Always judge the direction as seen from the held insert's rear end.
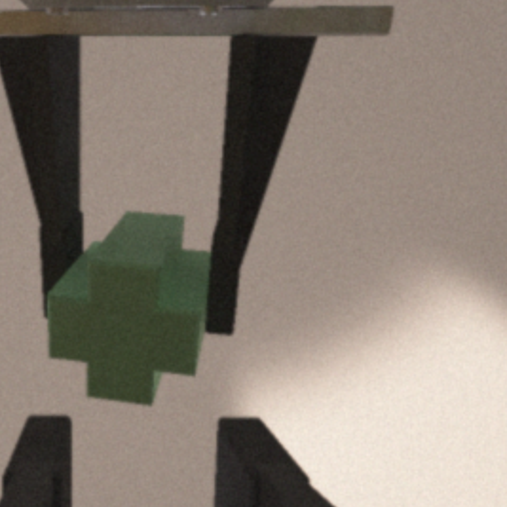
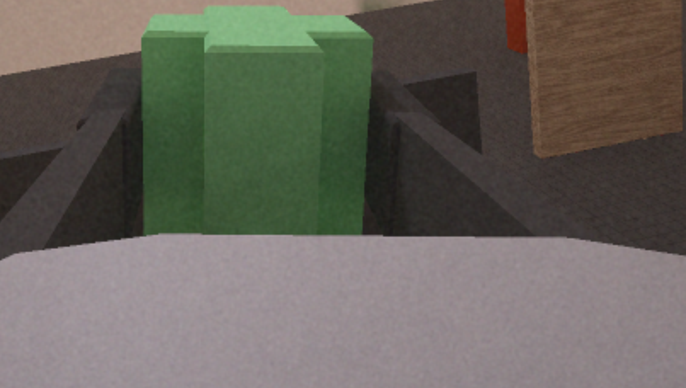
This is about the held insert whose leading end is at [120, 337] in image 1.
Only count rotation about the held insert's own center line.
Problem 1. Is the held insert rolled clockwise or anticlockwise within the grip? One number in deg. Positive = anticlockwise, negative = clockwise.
1
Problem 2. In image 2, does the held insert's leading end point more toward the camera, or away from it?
Away
